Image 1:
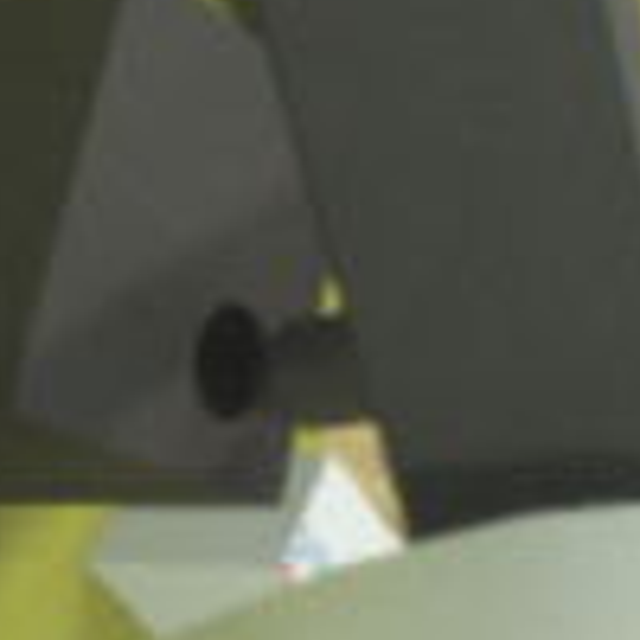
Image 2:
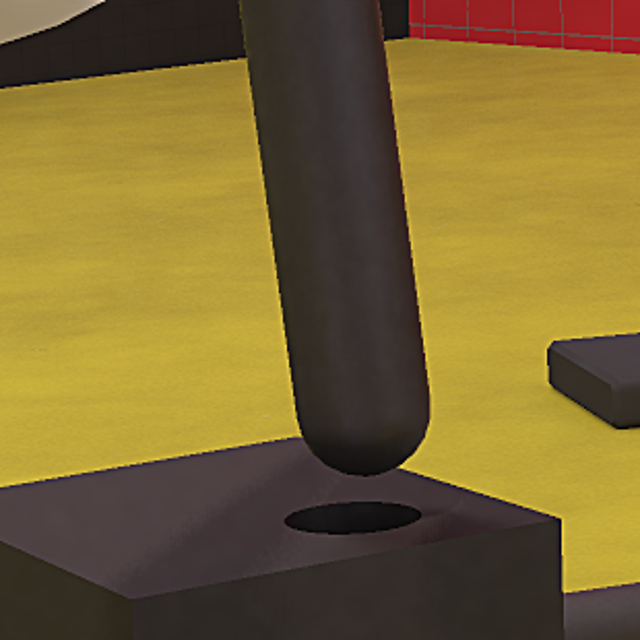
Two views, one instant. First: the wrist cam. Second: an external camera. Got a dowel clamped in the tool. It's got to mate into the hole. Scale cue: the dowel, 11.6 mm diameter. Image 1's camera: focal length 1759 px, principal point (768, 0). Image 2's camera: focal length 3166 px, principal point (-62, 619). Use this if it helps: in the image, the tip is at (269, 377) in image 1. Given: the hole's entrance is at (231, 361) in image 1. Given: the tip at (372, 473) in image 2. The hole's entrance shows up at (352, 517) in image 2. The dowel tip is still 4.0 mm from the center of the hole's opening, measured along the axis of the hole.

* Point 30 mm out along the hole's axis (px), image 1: (488, 356)
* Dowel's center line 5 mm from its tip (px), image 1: (309, 372)
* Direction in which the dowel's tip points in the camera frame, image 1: [-0.91, 0.17, 0.37]
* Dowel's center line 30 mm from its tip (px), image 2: (325, 129)
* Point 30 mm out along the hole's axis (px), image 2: (336, 174)
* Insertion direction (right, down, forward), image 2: [0.08, 0.96, 0.26]
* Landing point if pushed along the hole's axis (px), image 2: (374, 517)
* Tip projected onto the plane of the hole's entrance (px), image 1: (236, 378)

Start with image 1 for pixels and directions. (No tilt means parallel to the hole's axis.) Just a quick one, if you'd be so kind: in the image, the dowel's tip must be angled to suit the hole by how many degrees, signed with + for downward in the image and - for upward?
-5°

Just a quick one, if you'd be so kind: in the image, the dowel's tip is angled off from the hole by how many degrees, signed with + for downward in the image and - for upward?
+5°

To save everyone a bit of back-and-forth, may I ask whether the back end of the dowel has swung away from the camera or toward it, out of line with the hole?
Toward

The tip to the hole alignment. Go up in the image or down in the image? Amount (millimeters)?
Up, 1.7 mm

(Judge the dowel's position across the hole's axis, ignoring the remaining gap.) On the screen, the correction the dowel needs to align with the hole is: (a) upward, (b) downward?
(a) upward

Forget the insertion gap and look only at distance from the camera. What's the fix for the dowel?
Move it toward the camera.

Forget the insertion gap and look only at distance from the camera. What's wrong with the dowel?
Too far from the camera.

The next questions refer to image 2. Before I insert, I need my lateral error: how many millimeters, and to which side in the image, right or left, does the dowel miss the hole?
1.9 mm, right
